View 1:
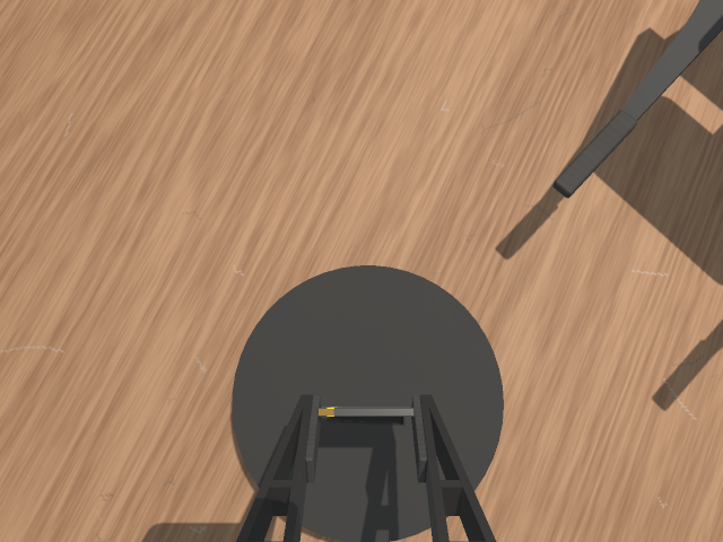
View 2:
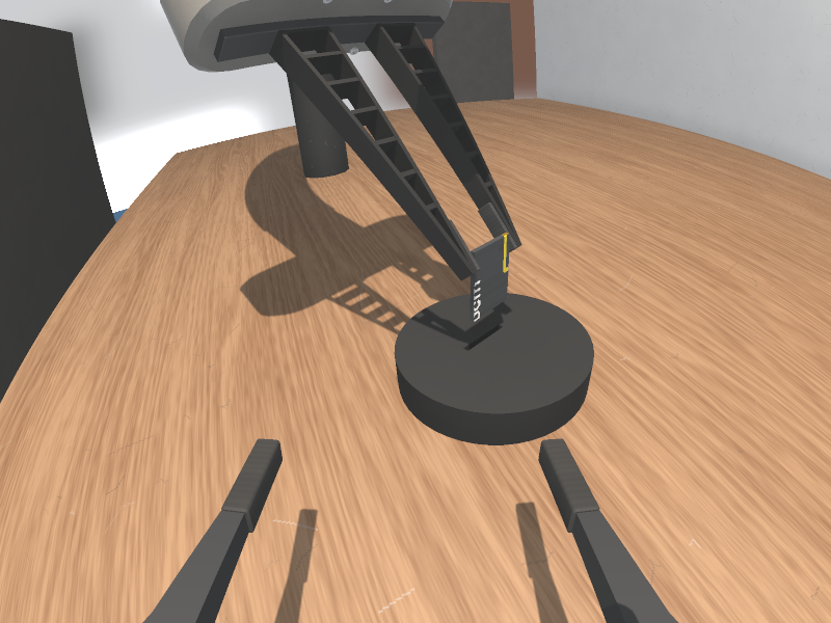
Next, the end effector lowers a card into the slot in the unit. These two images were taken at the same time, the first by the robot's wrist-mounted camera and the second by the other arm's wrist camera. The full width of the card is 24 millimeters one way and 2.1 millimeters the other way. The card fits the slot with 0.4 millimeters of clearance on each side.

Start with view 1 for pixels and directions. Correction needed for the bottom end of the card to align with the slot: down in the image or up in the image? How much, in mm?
Down, 3.1 mm
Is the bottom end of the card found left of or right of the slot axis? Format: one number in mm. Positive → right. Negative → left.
0.2
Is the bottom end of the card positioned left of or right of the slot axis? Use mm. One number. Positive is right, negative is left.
0.2
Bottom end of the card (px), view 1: [366, 410]
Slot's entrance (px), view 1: [365, 418]
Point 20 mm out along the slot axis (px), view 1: [365, 421]
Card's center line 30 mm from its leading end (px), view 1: [366, 411]
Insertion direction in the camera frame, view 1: [0.00, 0.20, 0.98]
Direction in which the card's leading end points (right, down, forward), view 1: [0.01, 0.22, 0.98]
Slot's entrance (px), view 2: [483, 336]
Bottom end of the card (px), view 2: [489, 309]
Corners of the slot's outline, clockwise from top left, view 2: [463, 347], [498, 323], [502, 326], [468, 349]
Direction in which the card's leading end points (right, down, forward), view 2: [0.07, 0.84, 0.53]
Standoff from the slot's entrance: 15.9 mm
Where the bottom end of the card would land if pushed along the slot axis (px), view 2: [488, 339]
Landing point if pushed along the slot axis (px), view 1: [366, 408]
